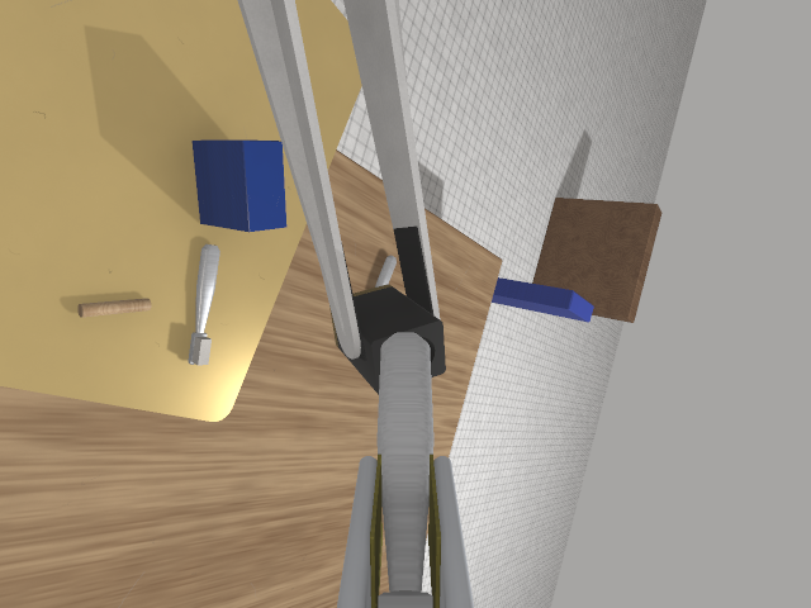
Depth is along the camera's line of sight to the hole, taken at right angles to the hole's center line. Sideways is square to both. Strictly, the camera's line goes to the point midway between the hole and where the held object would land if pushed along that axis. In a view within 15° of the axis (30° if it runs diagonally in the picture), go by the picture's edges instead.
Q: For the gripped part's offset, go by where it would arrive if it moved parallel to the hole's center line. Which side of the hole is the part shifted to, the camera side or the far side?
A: The camera side, 9 mm.
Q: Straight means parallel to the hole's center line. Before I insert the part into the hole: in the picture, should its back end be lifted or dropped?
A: Lifted
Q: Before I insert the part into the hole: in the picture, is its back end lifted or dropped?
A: Dropped
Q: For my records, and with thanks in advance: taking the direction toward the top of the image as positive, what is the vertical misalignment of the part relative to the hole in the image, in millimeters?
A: +4 mm
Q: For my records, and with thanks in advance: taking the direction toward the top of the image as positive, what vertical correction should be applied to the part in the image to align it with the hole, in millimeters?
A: -4 mm
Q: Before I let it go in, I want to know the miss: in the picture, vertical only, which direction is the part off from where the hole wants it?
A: Up
